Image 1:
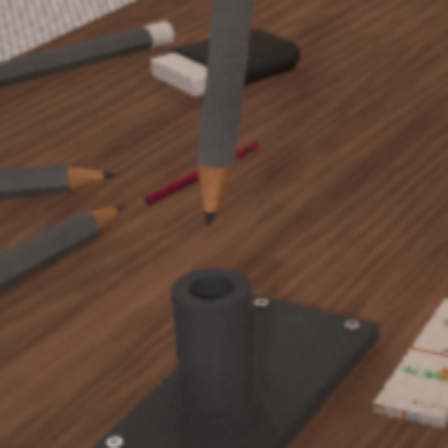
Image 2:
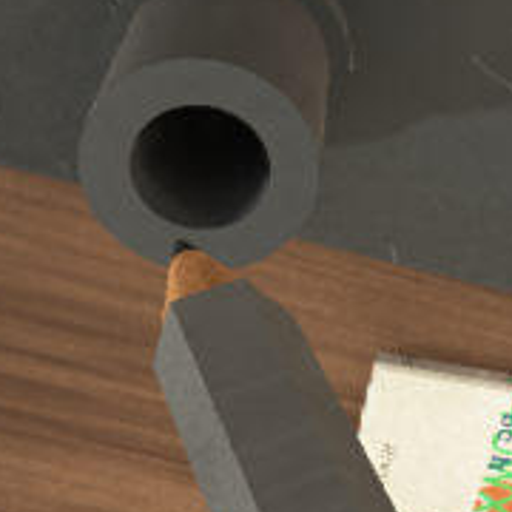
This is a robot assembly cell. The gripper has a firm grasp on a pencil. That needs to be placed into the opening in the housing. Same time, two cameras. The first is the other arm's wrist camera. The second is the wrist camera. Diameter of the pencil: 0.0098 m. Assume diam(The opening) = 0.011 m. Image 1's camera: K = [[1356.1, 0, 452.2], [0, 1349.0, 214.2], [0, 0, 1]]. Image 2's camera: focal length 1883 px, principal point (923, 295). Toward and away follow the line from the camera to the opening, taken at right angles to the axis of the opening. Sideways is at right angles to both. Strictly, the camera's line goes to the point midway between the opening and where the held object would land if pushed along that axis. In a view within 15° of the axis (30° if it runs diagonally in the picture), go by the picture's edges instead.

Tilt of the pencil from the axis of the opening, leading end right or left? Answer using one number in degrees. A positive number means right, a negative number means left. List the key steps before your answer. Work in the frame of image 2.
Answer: Leading end at (181, 245)
30 mm back along its center line: (276, 454)
If it were straight, that would be at (133, 427)
The difference has a component of 146.9 px right
At about 17.09 px/mm, that's 146.9 / 17.09 = 8.6 mm
Its back end leans asin(8.6 / 30) = 17° that way, so its leading end points left
So: -17

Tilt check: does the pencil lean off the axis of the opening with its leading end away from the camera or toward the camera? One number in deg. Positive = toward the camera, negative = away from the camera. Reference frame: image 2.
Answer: 1
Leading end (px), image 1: (208, 226)
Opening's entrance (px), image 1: (211, 287)
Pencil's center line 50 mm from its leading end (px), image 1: (232, 10)
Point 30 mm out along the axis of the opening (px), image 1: (203, 173)
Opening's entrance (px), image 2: (200, 168)
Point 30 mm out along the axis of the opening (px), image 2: (162, 313)
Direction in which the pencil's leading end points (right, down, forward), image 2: [-0.49, -0.46, 0.74]
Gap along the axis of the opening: 16.5 mm
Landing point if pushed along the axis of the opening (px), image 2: (200, 171)
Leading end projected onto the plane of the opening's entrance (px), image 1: (212, 287)
